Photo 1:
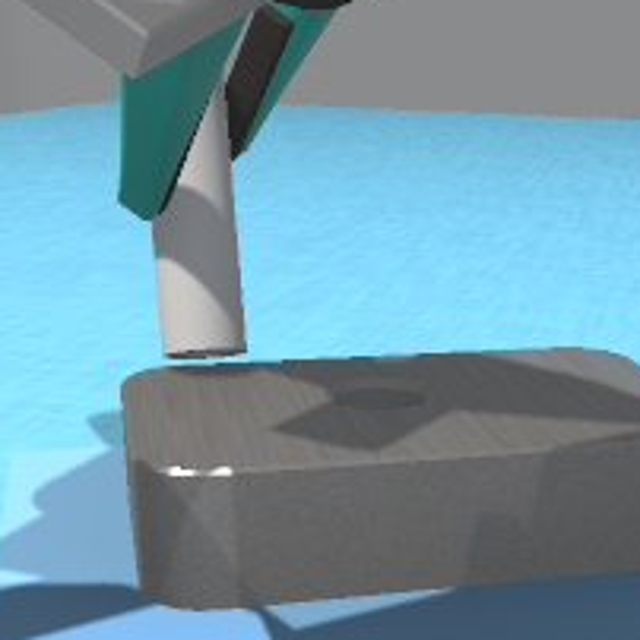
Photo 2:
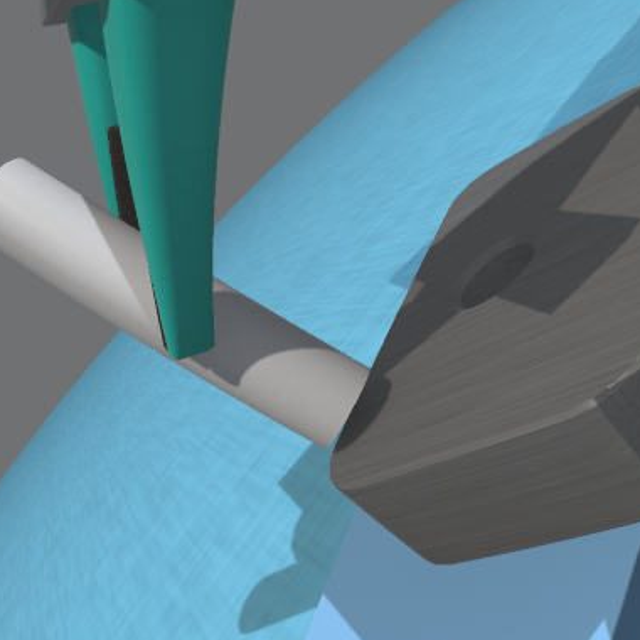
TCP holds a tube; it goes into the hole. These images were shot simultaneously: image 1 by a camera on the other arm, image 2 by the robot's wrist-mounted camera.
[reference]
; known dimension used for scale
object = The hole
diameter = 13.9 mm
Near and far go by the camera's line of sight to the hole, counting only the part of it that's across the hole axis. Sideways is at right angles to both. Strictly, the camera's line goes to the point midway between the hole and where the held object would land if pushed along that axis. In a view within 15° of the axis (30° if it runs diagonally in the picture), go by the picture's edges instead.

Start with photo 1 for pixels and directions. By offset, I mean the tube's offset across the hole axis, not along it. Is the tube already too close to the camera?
No
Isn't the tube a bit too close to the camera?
No
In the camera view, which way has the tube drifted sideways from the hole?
To the left
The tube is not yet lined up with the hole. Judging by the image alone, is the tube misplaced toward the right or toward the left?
Toward the left
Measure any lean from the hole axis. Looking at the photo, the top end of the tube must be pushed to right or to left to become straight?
right
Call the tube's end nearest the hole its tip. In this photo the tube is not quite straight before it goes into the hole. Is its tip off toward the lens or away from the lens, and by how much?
Toward the lens, 21°
